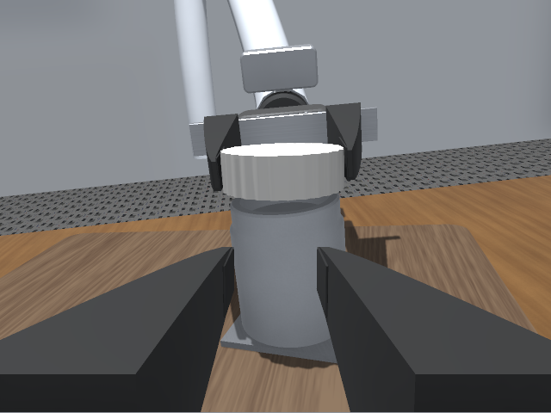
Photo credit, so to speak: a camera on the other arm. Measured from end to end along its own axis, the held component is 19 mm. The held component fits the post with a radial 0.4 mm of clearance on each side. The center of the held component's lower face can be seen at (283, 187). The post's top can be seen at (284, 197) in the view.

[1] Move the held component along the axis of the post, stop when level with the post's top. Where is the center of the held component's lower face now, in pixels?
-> (284, 197)

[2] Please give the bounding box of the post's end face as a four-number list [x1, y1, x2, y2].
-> [232, 183, 337, 215]

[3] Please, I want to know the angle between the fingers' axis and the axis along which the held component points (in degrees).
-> 85

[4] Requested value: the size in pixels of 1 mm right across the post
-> 2.0

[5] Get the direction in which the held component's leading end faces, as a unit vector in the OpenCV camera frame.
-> [0.03, 0.97, 0.23]

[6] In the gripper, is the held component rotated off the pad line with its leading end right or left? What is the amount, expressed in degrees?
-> 3° left

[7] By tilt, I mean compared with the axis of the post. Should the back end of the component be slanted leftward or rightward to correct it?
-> It should be slanted leftward.

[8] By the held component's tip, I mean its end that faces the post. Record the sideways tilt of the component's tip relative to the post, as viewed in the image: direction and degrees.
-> Left, 3°

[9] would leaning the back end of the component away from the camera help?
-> no

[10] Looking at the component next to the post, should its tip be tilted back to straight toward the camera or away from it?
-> Its tip should be tilted back away from the camera.

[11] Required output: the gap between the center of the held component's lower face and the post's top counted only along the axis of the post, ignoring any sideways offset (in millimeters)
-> 5.1

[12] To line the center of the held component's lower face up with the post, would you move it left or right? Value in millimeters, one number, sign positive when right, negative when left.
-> 0.1
